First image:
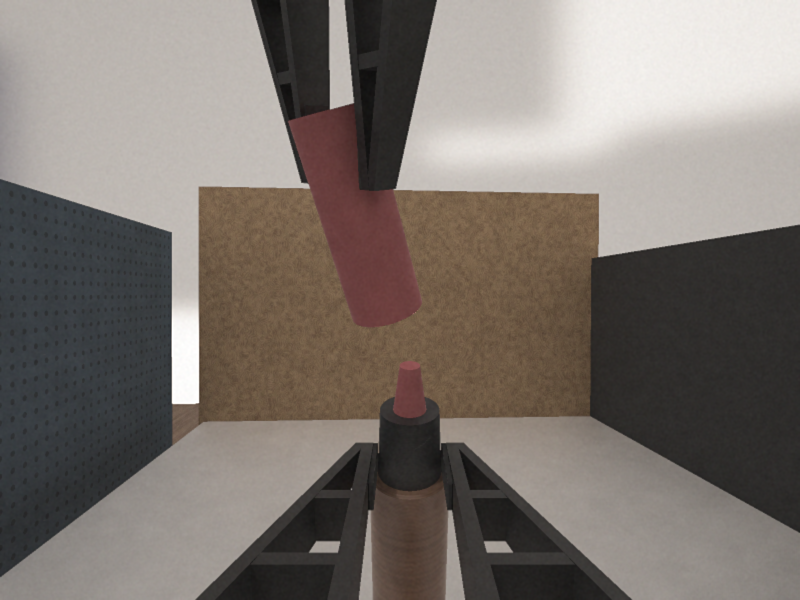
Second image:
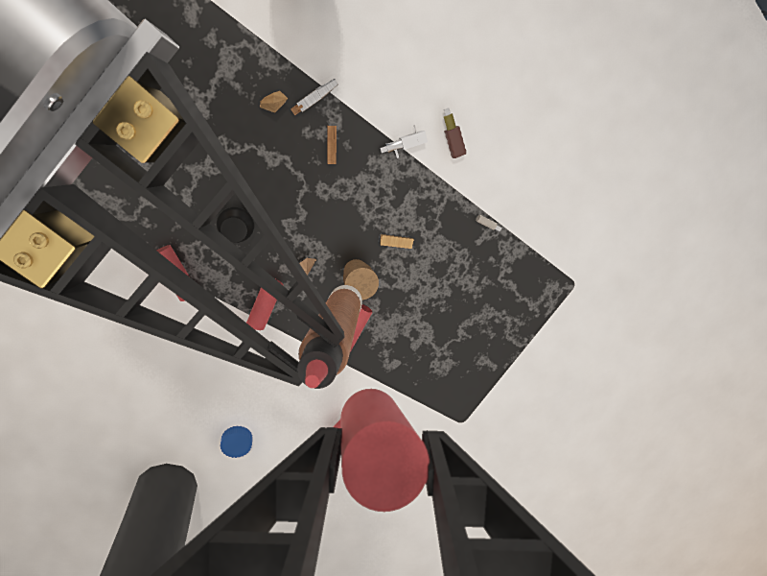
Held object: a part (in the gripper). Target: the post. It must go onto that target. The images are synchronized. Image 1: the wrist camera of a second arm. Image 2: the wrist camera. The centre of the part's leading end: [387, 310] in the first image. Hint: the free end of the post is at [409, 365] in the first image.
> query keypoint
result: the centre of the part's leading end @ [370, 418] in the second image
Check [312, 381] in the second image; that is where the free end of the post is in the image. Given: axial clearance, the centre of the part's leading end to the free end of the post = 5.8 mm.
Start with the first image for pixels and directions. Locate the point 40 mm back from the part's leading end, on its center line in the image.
[340, 149]
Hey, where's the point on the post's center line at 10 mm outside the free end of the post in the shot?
[410, 321]
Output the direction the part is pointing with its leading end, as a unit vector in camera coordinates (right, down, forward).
[0.24, 0.89, 0.38]
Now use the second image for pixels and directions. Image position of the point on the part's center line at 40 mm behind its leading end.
[382, 454]
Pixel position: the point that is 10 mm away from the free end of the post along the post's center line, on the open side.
[307, 394]
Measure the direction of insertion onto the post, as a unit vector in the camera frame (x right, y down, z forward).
[-0.01, -0.17, 0.99]
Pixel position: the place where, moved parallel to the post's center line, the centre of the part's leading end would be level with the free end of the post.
[370, 410]
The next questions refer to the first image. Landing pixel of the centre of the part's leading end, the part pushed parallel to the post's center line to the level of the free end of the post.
[387, 331]
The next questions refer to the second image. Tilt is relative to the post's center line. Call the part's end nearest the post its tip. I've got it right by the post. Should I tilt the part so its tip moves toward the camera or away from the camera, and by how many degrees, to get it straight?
Tip toward the camera, 14.9°
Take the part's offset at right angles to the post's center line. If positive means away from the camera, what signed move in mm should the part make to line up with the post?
-5 mm
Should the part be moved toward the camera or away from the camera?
toward the camera
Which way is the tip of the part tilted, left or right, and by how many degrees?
Left, 2.3 degrees
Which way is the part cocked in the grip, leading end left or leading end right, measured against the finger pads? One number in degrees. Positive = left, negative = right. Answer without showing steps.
5.2
